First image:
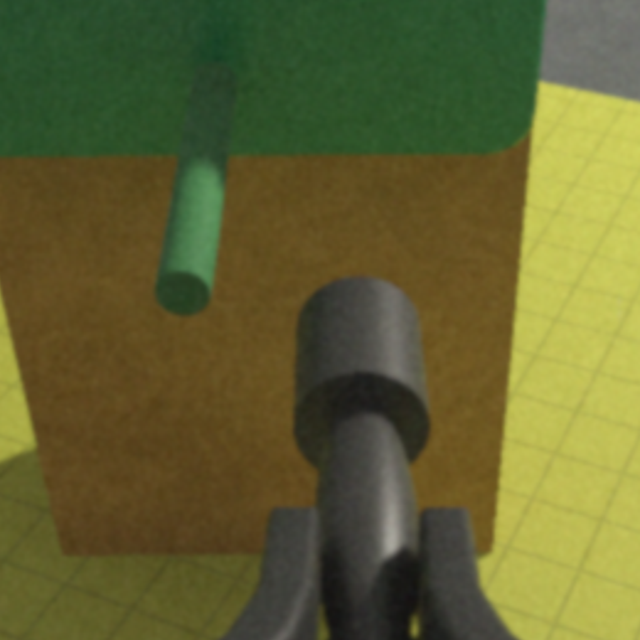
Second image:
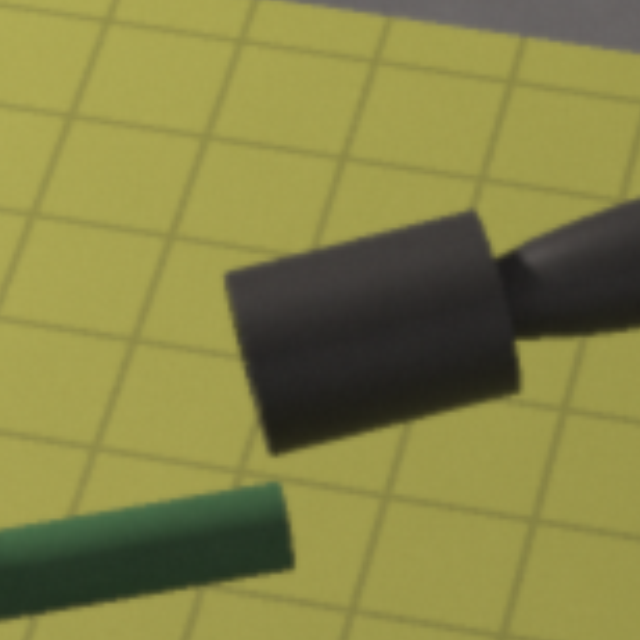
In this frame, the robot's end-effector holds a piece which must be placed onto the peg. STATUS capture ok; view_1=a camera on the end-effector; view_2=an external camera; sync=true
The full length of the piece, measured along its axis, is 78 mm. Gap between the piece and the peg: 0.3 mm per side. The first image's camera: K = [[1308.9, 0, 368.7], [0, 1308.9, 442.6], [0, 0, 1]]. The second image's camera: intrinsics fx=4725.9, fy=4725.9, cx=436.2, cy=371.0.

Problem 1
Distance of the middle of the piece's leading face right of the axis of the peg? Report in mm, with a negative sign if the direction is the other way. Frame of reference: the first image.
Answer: +23.4
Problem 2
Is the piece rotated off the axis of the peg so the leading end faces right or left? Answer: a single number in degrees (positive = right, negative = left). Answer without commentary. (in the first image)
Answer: 0
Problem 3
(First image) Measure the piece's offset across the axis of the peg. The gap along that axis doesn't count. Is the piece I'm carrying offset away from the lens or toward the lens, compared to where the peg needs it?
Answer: It's offset away from the lens.
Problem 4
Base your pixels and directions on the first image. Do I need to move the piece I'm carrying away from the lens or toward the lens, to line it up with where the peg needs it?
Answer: I need to move it toward the lens.
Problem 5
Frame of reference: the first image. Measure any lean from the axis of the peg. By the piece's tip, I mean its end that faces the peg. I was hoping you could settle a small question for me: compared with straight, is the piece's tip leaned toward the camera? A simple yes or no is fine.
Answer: No
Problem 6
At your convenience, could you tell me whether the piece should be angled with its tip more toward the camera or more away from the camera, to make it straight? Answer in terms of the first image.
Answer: Toward
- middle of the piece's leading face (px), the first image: (357, 329)
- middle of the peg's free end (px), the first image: (182, 293)
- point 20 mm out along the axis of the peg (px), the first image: (166, 393)
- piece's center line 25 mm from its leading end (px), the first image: (362, 441)
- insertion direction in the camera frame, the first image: [-0.01, -0.68, 0.73]
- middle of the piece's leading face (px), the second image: (246, 365)
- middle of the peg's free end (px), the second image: (285, 525)
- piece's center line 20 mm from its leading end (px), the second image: (470, 307)
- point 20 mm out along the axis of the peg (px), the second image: (522, 484)
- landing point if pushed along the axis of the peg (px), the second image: (234, 367)
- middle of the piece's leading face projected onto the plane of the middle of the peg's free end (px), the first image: (357, 324)
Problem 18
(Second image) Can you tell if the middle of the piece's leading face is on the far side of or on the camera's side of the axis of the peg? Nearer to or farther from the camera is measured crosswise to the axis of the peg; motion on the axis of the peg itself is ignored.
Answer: far side
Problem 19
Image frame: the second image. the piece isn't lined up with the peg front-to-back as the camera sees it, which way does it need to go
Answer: forward, toward the camera
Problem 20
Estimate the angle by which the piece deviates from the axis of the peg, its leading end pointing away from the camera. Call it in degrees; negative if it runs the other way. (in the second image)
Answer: +4
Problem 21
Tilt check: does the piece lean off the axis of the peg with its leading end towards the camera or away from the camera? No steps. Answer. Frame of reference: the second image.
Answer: away
